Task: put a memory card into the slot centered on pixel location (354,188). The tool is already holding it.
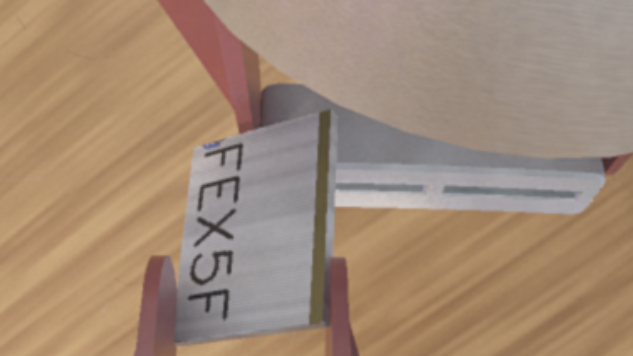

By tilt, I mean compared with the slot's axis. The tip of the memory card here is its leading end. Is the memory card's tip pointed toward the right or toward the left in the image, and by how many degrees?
Toward the right, 3°
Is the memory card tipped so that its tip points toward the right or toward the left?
Its tip points toward the right.
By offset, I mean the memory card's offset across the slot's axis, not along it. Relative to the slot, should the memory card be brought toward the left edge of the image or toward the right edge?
It should be brought toward the right edge.
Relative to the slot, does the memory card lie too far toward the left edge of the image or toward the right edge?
It lies too far toward the left edge.
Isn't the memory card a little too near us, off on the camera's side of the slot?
Yes
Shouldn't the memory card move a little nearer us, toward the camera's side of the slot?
No
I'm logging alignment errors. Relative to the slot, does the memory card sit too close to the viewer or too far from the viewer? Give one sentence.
It sits too close to the viewer.
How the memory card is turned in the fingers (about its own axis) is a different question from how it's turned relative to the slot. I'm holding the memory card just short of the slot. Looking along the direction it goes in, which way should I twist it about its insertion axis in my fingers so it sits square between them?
Clockwise
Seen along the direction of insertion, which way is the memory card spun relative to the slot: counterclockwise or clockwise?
It's spun counterclockwise.
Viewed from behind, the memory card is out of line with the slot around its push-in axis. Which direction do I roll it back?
Clockwise
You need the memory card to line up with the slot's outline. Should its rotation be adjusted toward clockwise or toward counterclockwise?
It should be adjusted toward clockwise.
